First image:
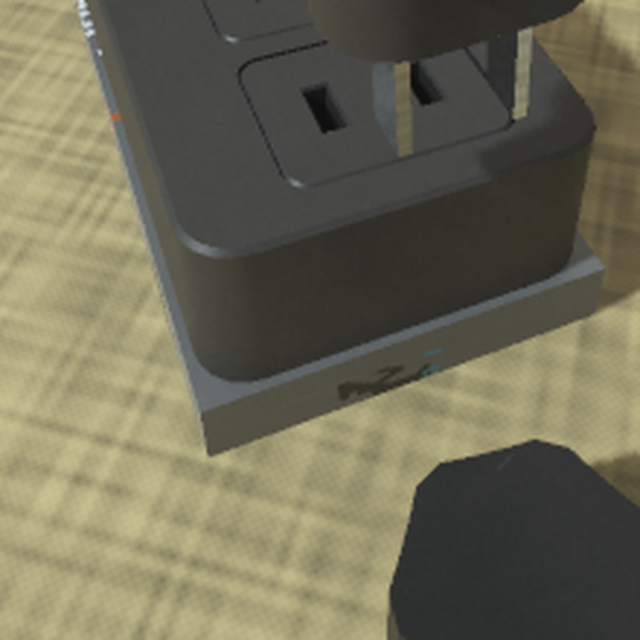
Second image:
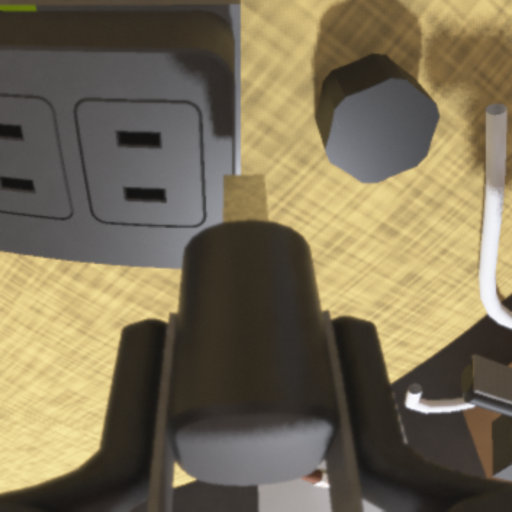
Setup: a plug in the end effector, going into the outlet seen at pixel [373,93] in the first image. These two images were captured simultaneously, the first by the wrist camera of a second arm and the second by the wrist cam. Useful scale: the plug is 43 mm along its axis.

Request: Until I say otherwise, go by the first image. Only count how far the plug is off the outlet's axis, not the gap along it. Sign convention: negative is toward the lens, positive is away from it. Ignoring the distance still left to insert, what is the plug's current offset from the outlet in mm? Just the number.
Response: -16.6
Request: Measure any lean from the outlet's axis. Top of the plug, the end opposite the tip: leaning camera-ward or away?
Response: Camera-ward
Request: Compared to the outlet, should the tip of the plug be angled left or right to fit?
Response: Left.
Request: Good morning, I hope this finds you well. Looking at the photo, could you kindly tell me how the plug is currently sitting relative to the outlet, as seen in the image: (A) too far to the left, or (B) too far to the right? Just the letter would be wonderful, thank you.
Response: B
